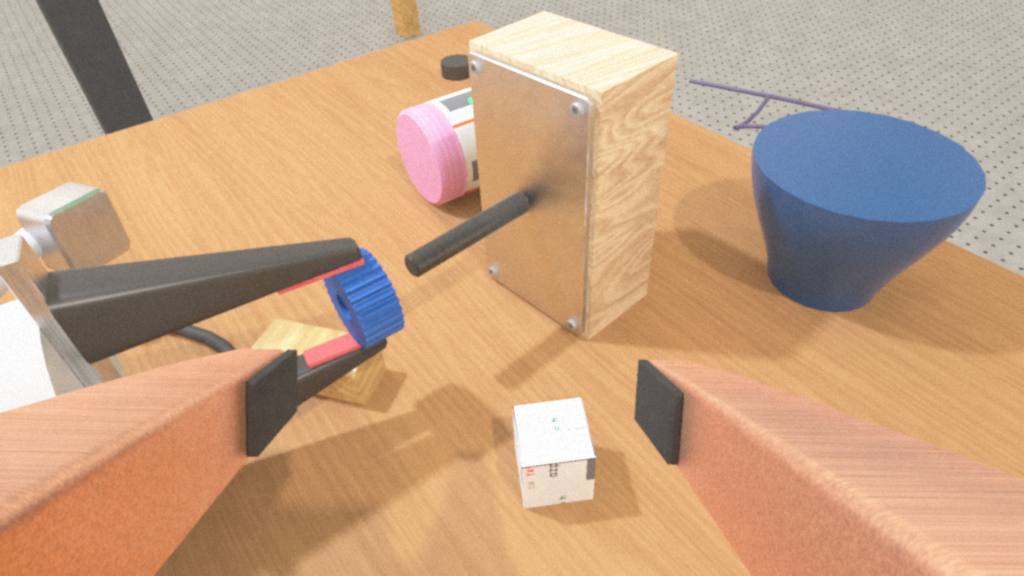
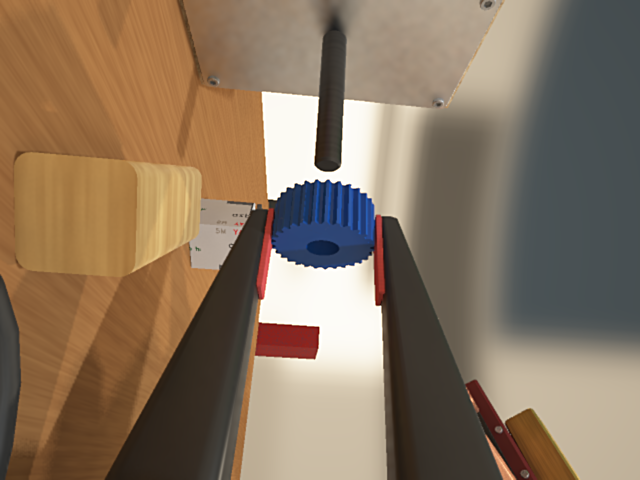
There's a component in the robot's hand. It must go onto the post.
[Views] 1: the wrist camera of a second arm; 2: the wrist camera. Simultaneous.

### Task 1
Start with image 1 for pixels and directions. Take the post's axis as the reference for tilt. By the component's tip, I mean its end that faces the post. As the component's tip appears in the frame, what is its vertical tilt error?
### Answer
Tip tilted down
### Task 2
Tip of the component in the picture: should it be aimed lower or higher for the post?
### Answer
higher
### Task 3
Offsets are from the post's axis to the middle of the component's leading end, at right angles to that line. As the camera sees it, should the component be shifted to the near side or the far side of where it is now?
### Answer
the far side
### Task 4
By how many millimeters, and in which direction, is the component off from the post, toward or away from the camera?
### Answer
2 mm toward the camera
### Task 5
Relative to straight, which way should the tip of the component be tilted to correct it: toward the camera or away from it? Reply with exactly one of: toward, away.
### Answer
away
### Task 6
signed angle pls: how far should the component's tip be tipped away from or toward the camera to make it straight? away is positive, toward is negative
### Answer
+5°
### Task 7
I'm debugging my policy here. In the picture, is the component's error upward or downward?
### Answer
Downward
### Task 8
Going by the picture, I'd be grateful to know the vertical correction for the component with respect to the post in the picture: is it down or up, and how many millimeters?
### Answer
Up, 2 mm
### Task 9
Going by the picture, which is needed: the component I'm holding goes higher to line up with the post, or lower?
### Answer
higher
